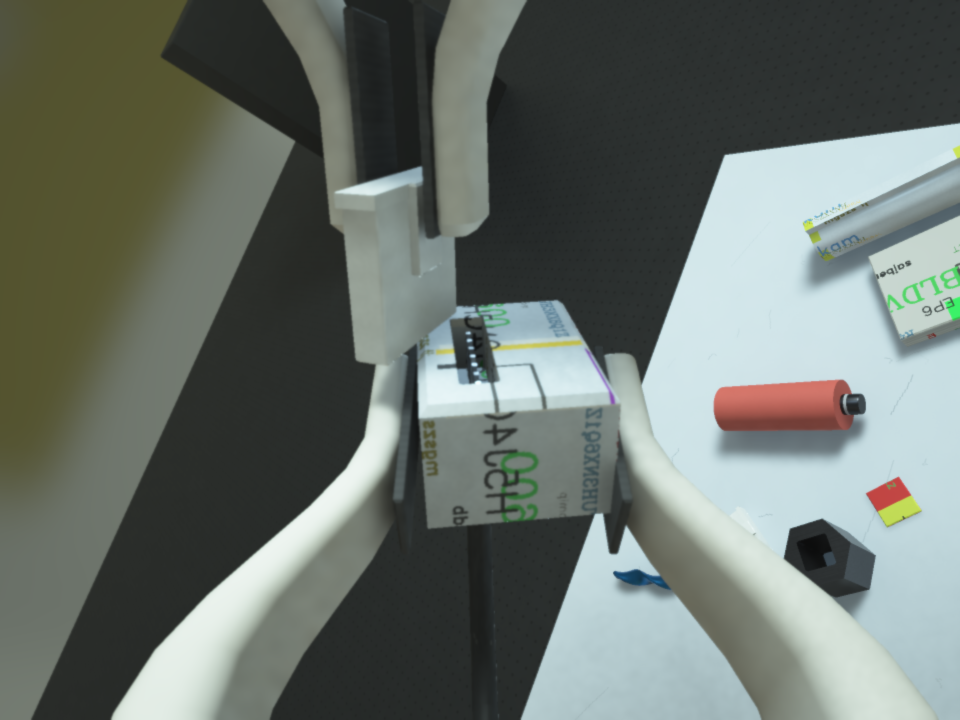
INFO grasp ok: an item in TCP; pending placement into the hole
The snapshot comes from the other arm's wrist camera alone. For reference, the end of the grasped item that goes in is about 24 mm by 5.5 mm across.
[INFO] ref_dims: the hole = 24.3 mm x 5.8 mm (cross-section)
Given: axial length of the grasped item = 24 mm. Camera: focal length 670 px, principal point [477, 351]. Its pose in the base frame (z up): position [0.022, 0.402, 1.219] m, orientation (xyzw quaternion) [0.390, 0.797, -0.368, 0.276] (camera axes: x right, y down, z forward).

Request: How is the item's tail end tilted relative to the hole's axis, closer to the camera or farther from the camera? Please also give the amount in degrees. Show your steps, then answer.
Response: If it were straight, the item would be seen about 67° from end-on
It's seen about 68° from end-on
Its tail end leans 68 - 67 = 1° farther from the camera, so its leading end points closer to the camera
Answer: Farther, 1 deg

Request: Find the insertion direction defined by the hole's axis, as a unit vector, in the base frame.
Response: [0.80, 0.06, -0.60]

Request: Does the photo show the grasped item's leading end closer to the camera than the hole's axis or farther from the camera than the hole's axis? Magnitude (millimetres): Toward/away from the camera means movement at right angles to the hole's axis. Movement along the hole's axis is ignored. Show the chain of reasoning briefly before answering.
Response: Leading end at [410, 335], hole at [472, 347]
Gap along the axis ≈ 0.9 mm
Pushed straight in, it lands at [410, 340]
Its miss has a component of 10.2 px farther from the camera
Scale that way ≈ 2.63 px/mm
Offset = 10.2 / 2.63 = 3.9 mm
Answer: Farther, 3.9 mm

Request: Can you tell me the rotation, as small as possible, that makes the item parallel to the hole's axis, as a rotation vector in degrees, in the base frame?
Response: [-1, 2, -1]

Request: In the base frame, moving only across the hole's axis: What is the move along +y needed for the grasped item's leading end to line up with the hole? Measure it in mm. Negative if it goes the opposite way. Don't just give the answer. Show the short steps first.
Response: Move right ≈ 9.5 mm, along [-0.58, 0.35, -0.73]
Move farther from the camera ≈ -3.9 mm, along [-0.17, -0.93, -0.31]
y: 9.5 × 0.35 + -3.9 × -0.93 = 7.0 mm
Answer: +7.0

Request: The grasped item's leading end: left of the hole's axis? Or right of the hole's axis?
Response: Left

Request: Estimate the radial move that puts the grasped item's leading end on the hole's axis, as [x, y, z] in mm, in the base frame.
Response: [-4.9, 6.9, -5.7]

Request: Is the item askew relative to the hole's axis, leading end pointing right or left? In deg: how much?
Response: Left, 1 deg

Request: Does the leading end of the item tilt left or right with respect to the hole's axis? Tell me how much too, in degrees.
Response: Left, 1 deg

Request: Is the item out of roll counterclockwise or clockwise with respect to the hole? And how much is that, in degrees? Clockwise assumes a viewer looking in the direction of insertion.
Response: Clockwise, 28 deg

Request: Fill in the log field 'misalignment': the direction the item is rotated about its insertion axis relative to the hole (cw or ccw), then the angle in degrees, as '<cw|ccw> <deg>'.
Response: cw 28

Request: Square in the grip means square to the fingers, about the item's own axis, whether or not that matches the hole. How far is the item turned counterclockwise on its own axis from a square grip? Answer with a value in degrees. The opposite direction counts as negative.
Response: -10

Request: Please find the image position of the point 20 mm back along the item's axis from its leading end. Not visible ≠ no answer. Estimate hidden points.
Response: [403, 207]

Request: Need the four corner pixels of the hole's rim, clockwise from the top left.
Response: [449, 318], [483, 316], [500, 382], [458, 385]

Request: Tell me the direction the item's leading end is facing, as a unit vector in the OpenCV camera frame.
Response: [0.01, 0.92, 0.39]

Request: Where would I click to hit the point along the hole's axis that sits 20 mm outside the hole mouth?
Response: [467, 218]

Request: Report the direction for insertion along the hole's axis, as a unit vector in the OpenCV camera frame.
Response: [0.03, 0.91, 0.42]

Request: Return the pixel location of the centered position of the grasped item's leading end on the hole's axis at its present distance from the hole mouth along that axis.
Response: [472, 341]

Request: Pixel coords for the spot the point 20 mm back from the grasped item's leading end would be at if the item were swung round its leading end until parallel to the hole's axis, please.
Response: [400, 208]
